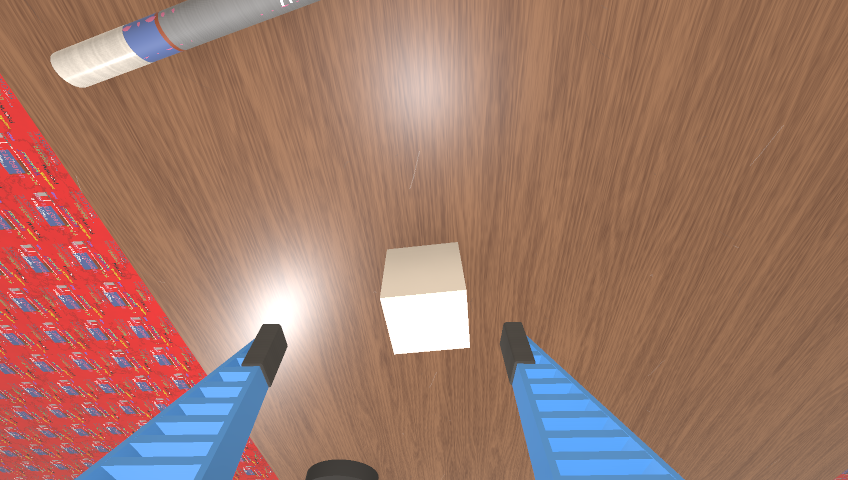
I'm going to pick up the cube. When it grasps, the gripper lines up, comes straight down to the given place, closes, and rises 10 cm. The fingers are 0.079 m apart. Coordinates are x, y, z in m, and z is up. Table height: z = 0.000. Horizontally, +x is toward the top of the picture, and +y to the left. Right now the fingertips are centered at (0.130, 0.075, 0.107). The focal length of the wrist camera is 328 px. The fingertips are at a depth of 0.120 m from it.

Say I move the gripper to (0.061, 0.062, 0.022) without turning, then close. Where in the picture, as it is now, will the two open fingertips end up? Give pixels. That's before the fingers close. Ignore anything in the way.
(368, 306) and (481, 305)

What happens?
It's held firmly, and lifts cleanly.
